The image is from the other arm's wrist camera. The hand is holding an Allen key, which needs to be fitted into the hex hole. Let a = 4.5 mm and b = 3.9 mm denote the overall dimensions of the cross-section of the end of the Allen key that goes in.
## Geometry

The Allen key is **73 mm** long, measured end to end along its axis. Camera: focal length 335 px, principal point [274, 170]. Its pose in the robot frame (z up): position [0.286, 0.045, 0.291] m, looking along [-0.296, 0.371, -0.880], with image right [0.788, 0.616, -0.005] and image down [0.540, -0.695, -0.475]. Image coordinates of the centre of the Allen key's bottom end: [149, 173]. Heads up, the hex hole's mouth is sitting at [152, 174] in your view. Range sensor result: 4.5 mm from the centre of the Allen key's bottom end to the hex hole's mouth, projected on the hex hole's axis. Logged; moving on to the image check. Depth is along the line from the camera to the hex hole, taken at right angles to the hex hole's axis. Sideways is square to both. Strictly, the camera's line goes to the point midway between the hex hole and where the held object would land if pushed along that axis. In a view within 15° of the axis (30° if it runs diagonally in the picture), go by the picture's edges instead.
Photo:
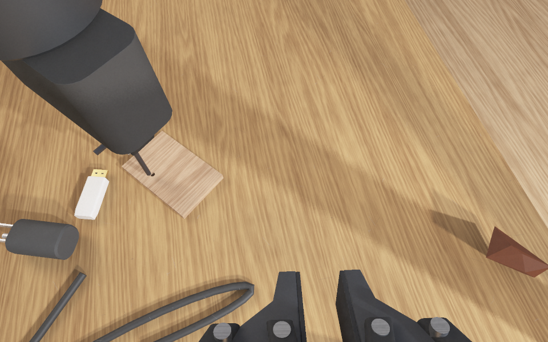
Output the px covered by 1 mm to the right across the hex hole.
1.1

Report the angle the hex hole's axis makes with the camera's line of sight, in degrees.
34

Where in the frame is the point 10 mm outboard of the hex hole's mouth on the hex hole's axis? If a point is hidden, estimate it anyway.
[149, 169]

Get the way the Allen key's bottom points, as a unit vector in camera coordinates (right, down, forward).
[-0.03, 0.47, 0.88]

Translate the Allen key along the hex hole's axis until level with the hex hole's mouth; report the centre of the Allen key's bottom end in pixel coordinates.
[150, 176]

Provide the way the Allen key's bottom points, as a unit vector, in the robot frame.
[-0.04, -0.02, -1.00]

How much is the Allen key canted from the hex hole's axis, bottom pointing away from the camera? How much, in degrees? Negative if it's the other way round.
2

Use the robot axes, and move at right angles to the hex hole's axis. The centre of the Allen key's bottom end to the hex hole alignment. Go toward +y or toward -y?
+y

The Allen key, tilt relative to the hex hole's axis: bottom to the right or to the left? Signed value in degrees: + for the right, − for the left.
-1

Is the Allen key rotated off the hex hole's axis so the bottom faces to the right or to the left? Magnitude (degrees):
1° left

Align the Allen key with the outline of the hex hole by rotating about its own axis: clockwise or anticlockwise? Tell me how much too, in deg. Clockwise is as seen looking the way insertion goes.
Unclear from this view: somewhere between 13° clockwise and 47° anticlockwise. I'd look again from closer, or from another side.

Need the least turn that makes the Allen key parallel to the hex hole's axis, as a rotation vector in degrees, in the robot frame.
[1, -2, 0]

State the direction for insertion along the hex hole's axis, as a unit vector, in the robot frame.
[0.00, 0.00, -1.00]
